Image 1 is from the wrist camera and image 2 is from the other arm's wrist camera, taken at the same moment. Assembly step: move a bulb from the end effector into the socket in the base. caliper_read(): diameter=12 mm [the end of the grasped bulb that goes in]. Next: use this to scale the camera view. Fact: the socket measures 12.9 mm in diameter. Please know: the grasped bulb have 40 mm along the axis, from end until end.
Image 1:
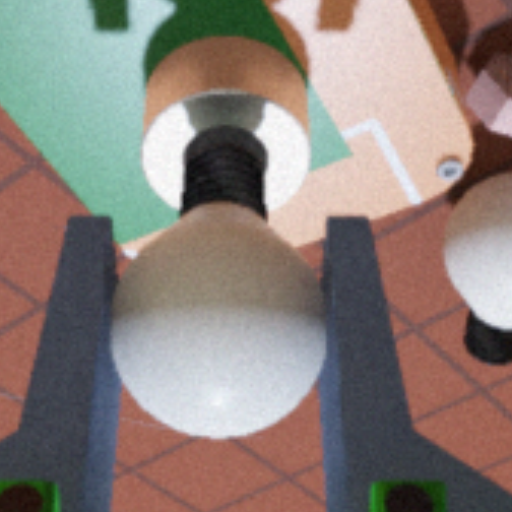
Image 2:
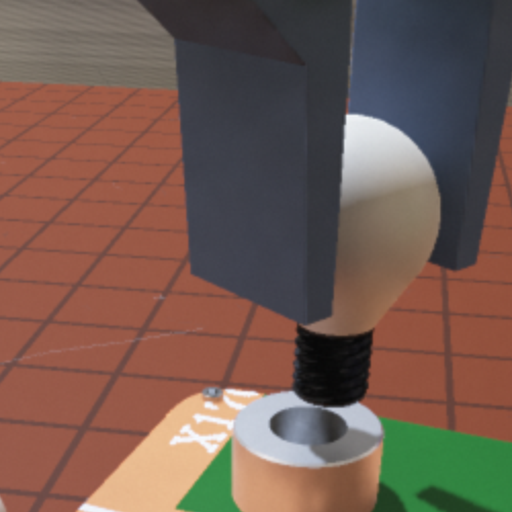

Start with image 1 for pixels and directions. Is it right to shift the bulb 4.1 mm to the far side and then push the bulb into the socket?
Yes. It's already straight, so go ahead.

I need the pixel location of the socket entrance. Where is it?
[225, 160]

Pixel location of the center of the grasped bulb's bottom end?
[224, 174]

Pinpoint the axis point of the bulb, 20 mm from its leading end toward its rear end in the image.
[220, 281]

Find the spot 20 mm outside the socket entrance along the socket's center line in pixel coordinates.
[224, 259]

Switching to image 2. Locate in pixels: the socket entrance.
[308, 425]

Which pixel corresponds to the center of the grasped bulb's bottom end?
[329, 391]

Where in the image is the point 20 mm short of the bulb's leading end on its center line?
[340, 267]

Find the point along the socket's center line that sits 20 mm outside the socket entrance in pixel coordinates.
[315, 310]

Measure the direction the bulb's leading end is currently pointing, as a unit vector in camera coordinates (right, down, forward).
[-0.03, 0.84, 0.54]

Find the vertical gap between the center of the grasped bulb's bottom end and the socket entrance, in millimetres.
7.8

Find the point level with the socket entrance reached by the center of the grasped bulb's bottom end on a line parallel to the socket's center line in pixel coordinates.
[326, 434]

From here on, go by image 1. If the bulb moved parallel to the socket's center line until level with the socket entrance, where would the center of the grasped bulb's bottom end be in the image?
[224, 138]
